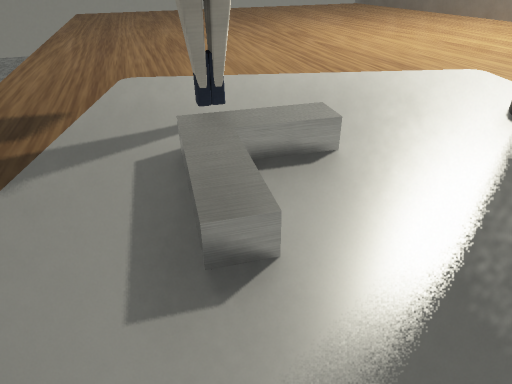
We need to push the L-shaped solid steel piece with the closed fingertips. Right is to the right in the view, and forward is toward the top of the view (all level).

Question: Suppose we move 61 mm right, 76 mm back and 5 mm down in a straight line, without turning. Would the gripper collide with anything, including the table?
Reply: Yes.
